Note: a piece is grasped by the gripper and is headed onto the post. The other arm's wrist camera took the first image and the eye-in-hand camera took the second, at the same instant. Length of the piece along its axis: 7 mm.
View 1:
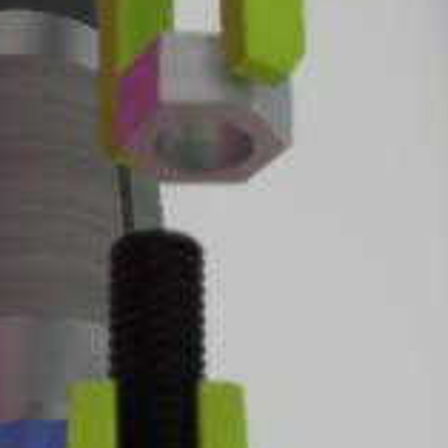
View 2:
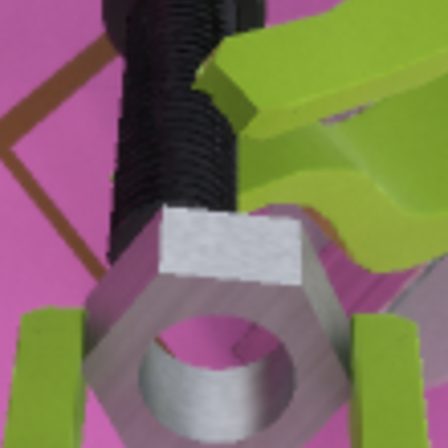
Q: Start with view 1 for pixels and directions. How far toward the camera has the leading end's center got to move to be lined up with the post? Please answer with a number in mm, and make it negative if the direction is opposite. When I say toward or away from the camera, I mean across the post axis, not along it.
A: -1
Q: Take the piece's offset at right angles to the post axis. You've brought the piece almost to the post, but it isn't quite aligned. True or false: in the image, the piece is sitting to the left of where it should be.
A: False
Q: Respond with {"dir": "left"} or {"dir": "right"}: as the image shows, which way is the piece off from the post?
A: {"dir": "right"}
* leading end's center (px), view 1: (204, 146)
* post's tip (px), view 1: (156, 249)
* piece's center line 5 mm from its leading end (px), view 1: (204, 95)
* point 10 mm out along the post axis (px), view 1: (156, 143)
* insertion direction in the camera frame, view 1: [0.00, 0.94, -0.35]
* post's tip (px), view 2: (172, 259)
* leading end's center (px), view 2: (218, 308)
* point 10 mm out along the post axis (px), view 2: (167, 357)
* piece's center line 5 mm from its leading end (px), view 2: (217, 360)
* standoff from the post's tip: 9 mm
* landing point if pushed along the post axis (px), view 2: (219, 219)
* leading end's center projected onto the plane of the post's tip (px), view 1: (205, 246)
